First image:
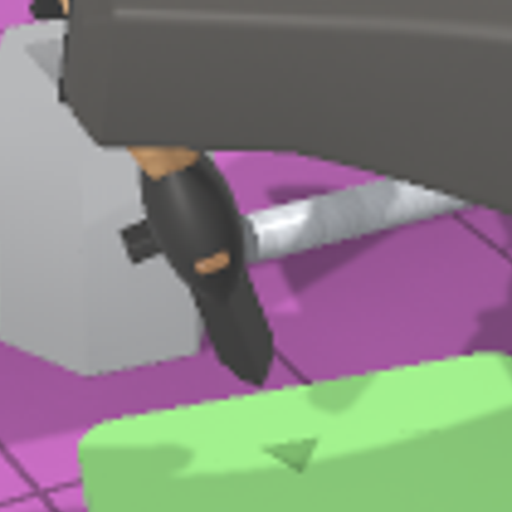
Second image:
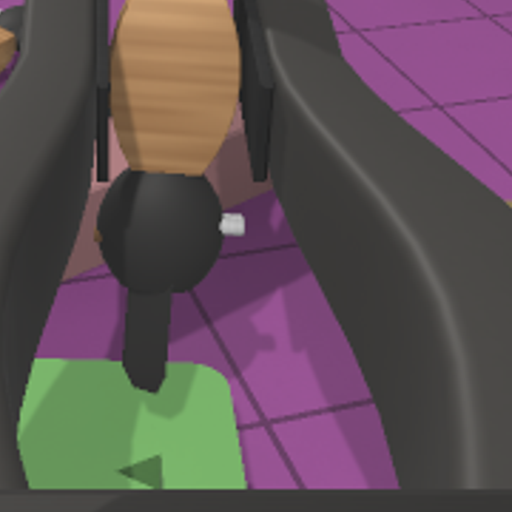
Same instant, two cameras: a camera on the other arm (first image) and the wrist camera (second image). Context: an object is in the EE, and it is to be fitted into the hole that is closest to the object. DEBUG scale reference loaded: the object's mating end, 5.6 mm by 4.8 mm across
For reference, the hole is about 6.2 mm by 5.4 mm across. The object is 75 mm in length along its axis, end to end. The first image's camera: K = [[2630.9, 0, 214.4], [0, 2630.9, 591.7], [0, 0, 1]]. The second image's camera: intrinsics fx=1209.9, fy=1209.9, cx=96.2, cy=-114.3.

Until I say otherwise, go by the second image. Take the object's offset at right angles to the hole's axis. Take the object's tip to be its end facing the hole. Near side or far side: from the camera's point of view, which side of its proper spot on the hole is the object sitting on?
Far side
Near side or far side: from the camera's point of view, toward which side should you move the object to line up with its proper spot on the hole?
Near side
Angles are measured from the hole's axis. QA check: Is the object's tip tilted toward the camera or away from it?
The tip is tilted 14° toward the camera.
